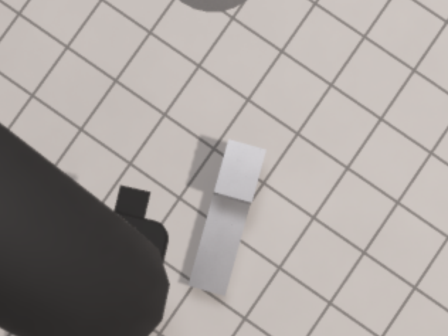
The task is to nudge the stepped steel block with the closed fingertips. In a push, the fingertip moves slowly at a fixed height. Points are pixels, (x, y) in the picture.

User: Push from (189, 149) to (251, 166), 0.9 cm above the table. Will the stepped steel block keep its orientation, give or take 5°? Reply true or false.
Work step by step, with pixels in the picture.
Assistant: In the picture, it goes mostly right.
The center of mass is at (231, 201).
The push's line passes above the center of mass.
Pushing right, above the center of mass, turns it clockwise.
Answer: false
